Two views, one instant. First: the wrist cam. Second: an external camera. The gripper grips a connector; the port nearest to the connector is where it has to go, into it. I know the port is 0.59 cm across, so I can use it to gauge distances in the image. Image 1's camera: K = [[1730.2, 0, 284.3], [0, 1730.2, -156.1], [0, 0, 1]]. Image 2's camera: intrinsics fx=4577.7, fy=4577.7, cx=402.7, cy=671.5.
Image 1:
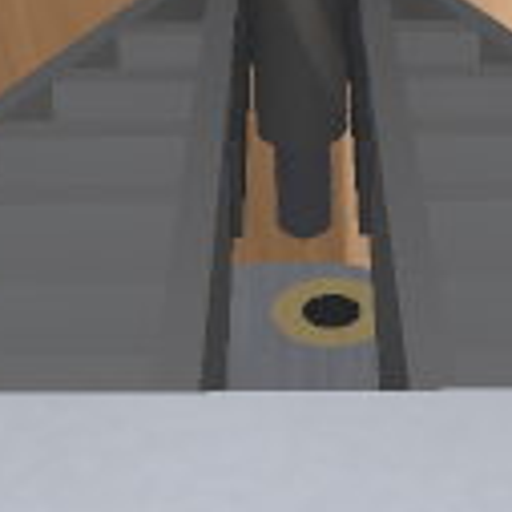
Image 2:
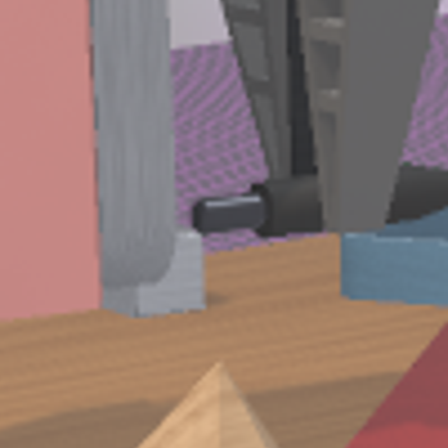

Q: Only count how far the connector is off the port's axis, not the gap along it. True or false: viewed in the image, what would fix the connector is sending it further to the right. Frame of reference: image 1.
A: True
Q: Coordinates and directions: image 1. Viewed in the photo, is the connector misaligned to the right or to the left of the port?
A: Left
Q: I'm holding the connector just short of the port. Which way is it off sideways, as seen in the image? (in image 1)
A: Left.
